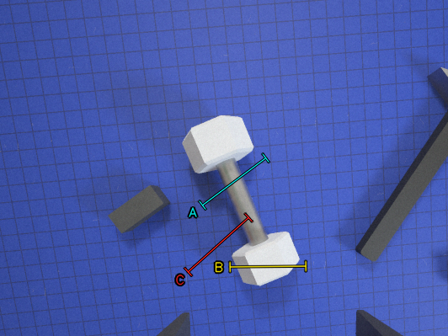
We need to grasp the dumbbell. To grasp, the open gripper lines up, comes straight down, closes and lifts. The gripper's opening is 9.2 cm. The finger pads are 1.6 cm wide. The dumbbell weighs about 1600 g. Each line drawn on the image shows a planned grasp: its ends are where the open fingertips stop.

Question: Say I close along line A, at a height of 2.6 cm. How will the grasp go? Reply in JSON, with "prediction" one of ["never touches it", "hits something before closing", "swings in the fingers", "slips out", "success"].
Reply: {"prediction": "swings in the fingers"}
